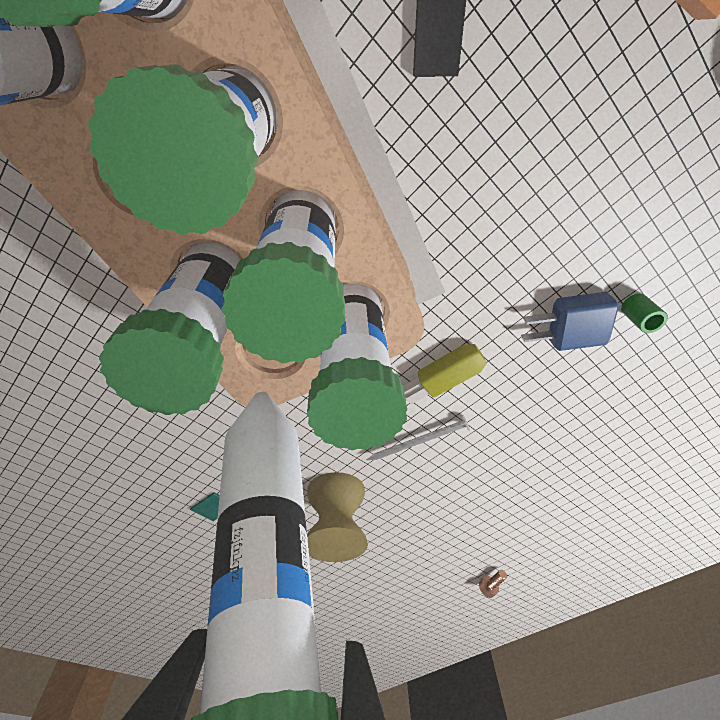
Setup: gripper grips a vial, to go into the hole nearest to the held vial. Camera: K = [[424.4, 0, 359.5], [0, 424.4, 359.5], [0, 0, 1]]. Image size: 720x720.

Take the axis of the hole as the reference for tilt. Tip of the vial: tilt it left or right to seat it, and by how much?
Right by 8.0°
